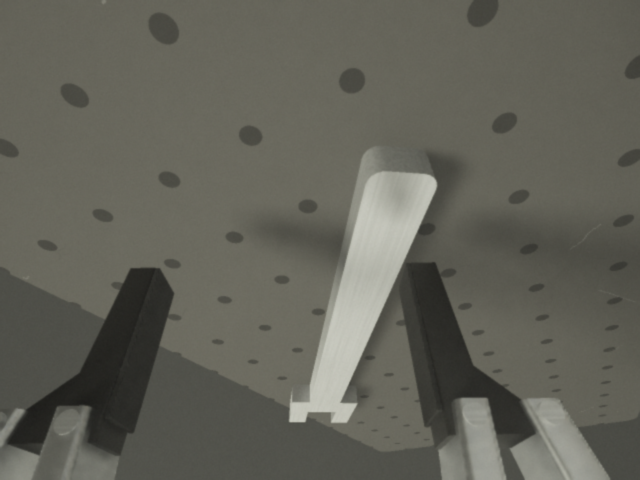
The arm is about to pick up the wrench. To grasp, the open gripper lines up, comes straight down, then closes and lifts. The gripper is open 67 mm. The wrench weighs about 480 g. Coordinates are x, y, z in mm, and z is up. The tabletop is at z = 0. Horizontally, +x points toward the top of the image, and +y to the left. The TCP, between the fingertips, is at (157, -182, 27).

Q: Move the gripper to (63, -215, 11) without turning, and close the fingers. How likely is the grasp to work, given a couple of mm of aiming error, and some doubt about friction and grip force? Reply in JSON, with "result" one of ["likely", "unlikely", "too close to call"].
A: {"result": "too close to call"}

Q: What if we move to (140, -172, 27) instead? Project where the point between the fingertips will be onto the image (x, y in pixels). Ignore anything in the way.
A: (257, 309)
